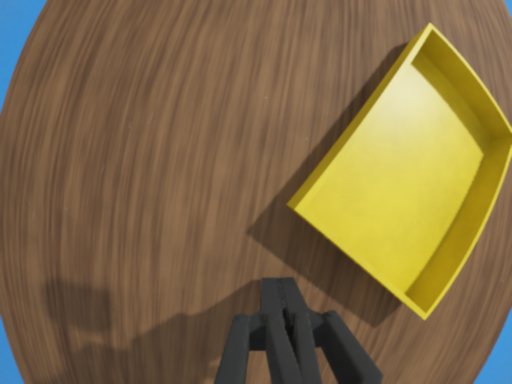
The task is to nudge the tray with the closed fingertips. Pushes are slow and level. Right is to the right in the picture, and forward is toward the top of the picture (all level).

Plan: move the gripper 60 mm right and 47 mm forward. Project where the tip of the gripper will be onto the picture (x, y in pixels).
(366, 216)

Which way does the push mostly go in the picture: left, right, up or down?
right

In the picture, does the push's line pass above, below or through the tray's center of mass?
Through it

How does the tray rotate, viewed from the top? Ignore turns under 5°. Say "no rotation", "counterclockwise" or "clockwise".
no rotation

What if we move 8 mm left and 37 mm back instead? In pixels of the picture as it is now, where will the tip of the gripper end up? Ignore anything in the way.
(265, 333)

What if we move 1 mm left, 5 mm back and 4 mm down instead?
(274, 292)
